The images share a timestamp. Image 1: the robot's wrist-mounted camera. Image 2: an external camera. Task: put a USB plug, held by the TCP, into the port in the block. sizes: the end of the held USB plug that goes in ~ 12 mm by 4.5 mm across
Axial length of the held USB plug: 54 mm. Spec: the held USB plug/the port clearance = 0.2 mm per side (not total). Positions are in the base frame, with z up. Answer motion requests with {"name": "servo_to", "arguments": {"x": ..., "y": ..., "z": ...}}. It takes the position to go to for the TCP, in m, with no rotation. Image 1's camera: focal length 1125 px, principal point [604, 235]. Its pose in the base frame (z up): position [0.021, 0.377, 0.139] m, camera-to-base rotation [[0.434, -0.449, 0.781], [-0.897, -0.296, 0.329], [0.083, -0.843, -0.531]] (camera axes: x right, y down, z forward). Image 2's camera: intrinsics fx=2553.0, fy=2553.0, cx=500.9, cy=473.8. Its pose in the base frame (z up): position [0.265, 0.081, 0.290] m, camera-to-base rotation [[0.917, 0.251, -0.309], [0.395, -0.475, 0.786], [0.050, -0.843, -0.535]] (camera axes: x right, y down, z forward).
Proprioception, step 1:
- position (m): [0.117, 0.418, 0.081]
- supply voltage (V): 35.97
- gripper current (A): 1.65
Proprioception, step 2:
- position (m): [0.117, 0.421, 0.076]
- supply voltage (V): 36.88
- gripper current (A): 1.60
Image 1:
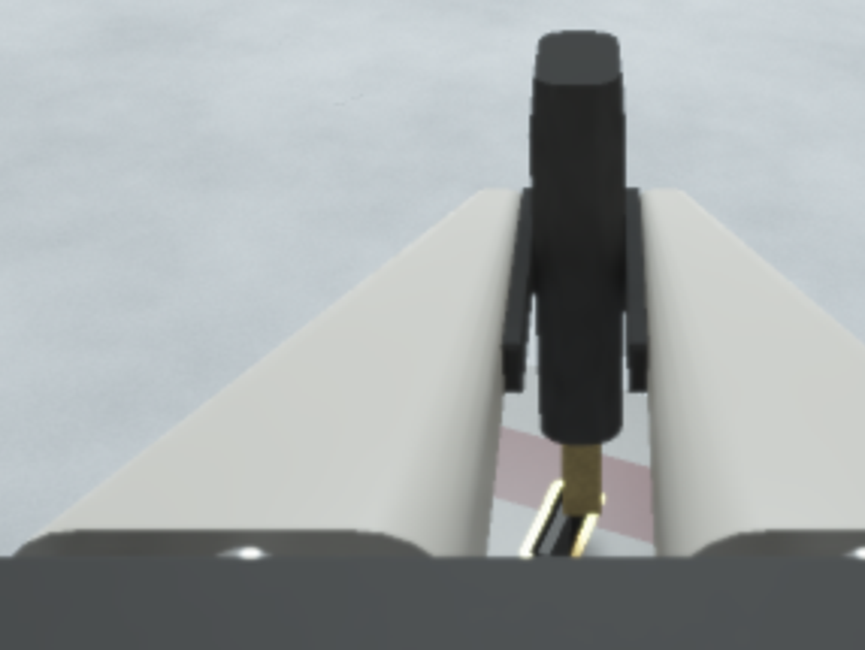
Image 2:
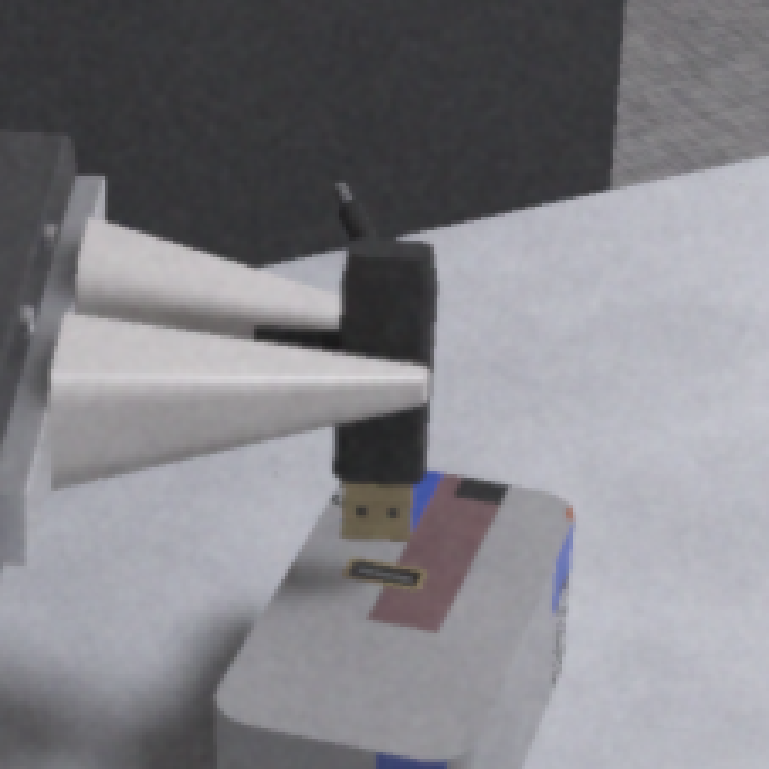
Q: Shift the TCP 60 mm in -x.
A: {"name": "servo_to", "arguments": {"x": 0.057, "y": 0.421, "z": 0.076}}
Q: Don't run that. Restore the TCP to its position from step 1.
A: {"name": "servo_to", "arguments": {"x": 0.117, "y": 0.418, "z": 0.081}}
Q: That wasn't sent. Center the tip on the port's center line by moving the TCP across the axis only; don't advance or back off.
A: {"name": "servo_to", "arguments": {"x": 0.118, "y": 0.423, "z": 0.076}}
